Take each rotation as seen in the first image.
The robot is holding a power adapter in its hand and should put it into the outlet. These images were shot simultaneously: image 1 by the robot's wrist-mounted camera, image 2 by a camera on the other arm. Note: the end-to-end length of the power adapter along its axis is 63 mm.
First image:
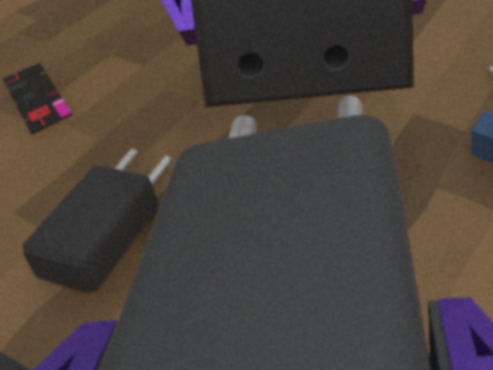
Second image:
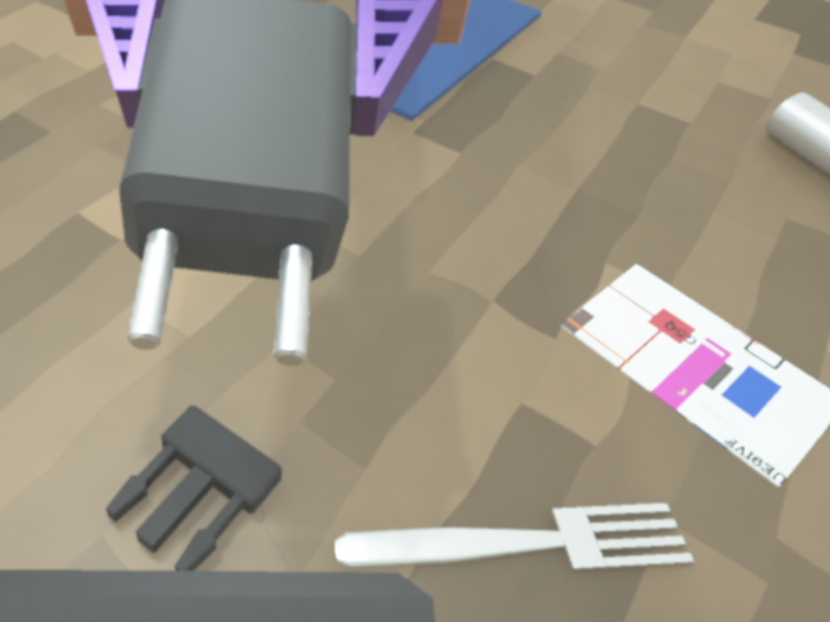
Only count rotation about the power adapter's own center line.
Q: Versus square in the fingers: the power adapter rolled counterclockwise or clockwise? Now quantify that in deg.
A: Counterclockwise, 8°
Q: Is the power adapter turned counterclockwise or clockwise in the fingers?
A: Counterclockwise
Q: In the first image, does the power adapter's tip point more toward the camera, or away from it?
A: Away
